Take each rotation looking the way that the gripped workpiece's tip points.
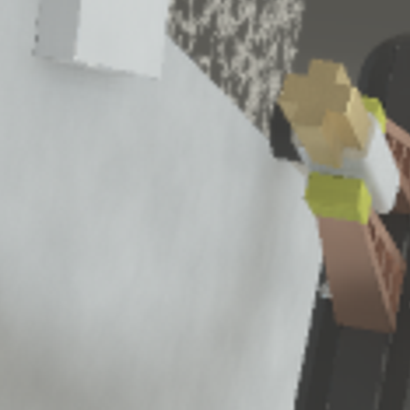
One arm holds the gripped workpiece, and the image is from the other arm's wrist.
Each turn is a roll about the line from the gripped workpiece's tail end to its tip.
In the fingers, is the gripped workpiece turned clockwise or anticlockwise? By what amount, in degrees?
6 deg anticlockwise

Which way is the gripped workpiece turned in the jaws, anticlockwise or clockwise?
Anticlockwise
